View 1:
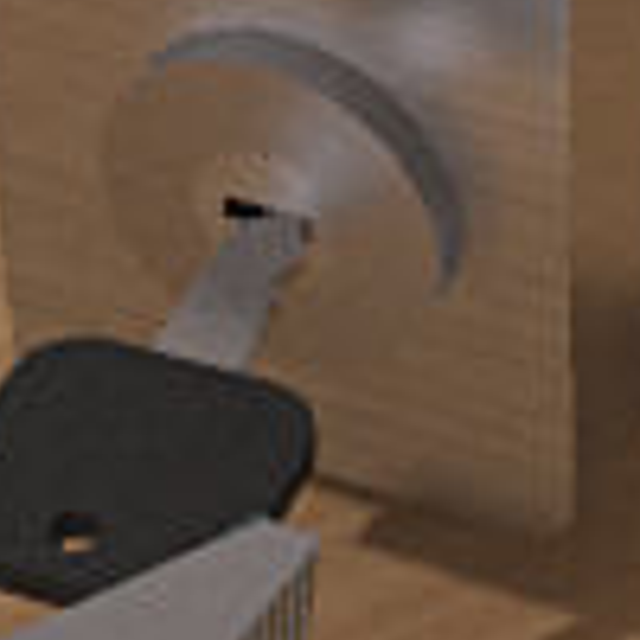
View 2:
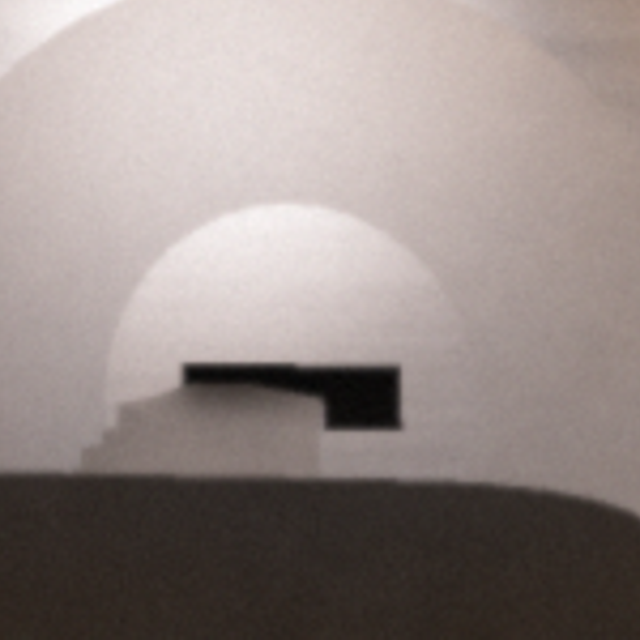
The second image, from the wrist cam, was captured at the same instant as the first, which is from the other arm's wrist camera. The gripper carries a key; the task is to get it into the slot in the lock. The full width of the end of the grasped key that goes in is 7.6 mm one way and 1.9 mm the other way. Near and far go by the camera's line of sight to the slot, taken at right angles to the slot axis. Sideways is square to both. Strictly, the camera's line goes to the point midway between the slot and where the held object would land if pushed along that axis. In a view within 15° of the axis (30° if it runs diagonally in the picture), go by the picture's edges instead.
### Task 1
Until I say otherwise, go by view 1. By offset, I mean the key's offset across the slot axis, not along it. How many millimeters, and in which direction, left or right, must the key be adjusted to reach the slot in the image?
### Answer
2.0 mm, left
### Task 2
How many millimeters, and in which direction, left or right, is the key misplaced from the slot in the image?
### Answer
2.0 mm, right
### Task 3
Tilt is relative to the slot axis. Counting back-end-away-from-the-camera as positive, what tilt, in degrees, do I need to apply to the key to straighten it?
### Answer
3 degrees
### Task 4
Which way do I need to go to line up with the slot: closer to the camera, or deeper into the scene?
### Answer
Deeper into the scene.
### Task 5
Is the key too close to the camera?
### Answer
Yes.
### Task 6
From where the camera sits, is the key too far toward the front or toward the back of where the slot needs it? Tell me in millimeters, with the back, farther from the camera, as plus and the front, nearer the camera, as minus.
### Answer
-1.7 mm
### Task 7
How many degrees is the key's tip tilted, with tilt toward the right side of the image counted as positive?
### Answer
-2°
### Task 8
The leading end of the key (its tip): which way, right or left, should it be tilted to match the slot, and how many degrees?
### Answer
Right, 2°
